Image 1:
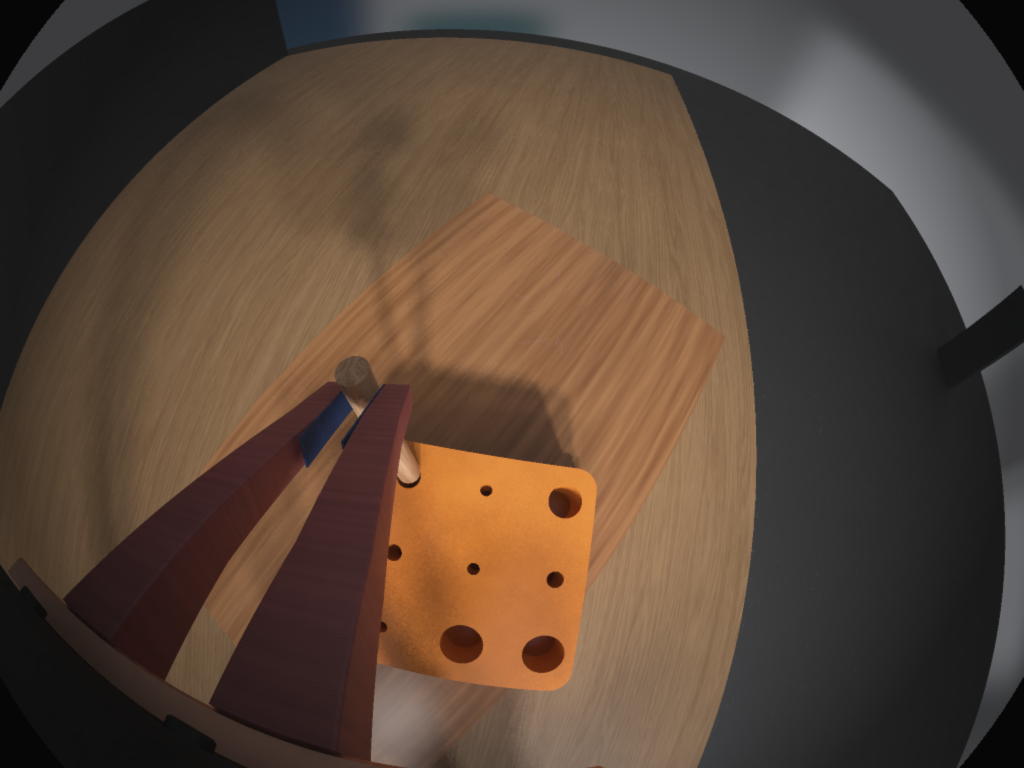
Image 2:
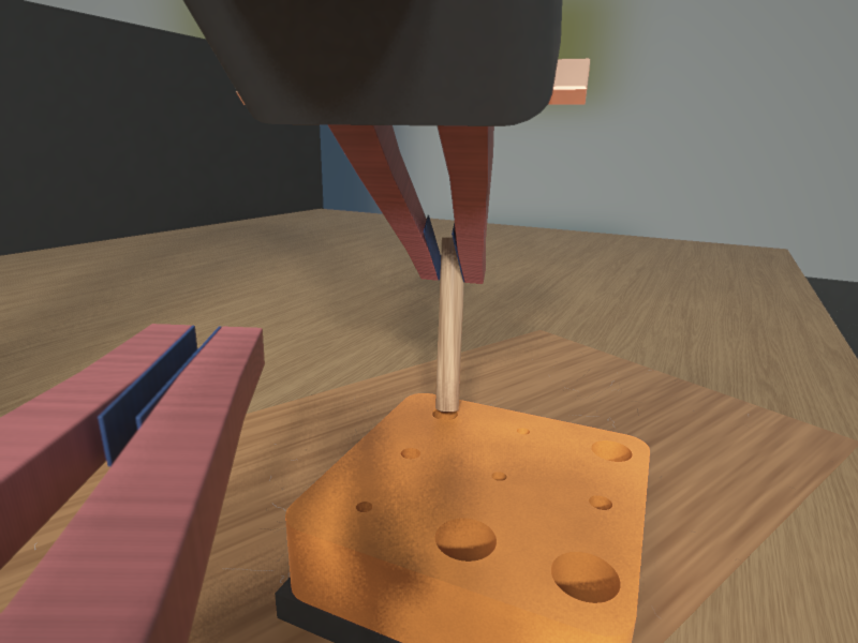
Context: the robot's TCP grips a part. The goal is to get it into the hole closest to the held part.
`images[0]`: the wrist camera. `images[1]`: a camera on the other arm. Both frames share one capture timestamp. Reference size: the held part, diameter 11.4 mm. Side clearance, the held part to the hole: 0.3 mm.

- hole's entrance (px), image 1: (408, 475)
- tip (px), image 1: (408, 472)
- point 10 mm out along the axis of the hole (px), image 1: (404, 472)
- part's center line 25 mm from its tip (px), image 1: (396, 451)
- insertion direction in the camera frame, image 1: [-0.06, 0.40, 0.91]
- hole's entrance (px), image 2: (445, 413)
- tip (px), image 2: (447, 408)
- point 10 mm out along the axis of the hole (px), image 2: (445, 395)
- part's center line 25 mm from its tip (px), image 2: (449, 358)
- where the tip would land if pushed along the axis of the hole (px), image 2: (446, 412)
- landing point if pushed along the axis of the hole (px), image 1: (409, 473)
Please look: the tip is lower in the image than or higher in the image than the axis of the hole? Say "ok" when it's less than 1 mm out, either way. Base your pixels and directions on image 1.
higher
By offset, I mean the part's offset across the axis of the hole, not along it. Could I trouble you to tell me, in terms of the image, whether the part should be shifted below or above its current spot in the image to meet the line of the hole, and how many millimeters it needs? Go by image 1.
Below, 1.4 mm
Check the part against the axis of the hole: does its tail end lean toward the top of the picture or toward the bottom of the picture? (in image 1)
up
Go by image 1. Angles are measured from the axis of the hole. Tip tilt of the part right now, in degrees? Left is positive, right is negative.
-2°
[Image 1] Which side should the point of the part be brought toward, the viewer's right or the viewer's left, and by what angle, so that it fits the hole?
The viewer's left, 2°
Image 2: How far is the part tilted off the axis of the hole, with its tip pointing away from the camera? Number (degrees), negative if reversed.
-11
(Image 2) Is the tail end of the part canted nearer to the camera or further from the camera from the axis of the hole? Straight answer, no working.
further
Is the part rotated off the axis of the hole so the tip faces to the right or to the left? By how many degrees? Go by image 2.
0 deg
